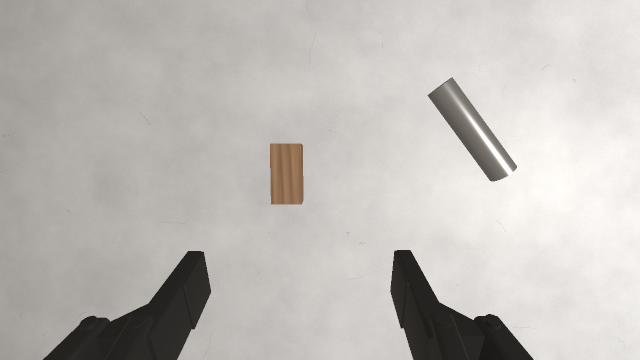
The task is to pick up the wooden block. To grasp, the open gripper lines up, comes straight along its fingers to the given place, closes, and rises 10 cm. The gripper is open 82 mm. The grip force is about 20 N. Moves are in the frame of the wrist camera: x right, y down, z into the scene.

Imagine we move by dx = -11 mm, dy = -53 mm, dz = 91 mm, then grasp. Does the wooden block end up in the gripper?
Yes.

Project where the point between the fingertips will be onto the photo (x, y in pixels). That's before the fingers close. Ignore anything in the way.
(292, 163)

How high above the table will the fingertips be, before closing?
10 mm
